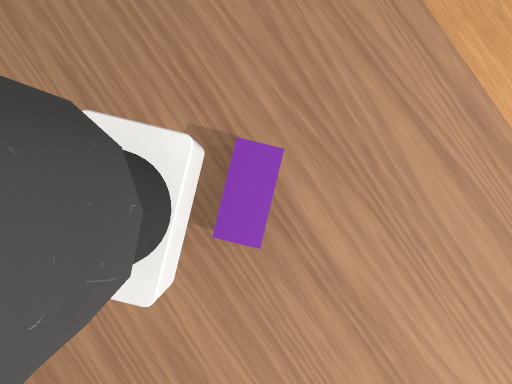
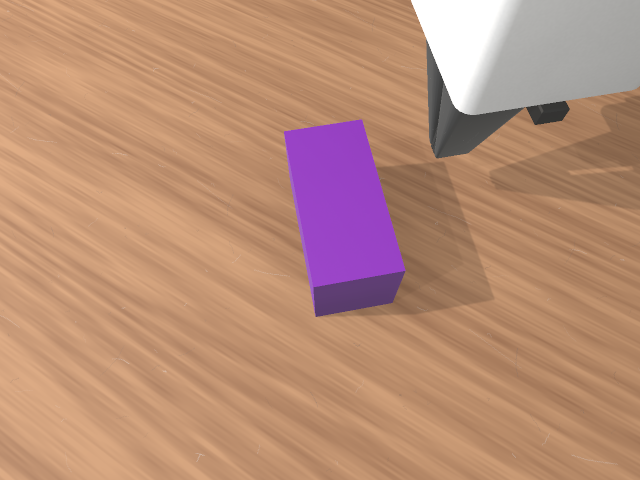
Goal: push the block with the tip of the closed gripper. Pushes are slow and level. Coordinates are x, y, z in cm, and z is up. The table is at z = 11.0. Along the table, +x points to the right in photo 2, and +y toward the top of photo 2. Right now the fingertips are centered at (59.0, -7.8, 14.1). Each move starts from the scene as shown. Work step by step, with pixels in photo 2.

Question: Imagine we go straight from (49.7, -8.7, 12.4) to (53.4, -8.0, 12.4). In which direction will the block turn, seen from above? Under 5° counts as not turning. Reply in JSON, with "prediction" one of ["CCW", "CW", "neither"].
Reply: Center of mass: (338, 218)
Path: (257, 185) to (331, 173)
Looking along the push, its line passes 3.0 cm left of the center of mass.
Pushing on the left turns it clockwise.
Answer: {"prediction": "CW"}

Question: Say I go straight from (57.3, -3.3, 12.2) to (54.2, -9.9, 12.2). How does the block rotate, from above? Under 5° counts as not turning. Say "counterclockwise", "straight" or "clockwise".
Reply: Center of mass: (338, 218)
Path: (399, 102) to (348, 205)
The line of the push goes through the center of mass.
The fingertip meets that side 55° from head-on, so it slides along it, and the force ends up right of the center of mass.
That turns it counterclockwise.
Answer: counterclockwise

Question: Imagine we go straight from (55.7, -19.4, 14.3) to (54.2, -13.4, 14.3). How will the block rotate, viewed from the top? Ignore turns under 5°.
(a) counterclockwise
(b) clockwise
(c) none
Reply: Center of mass: (338, 218)
Path: (398, 405) to (352, 252)
Looking along the push, its line passes 0.1 cm left of the center of mass.
That leaves almost no lever to turn it.
Answer: c
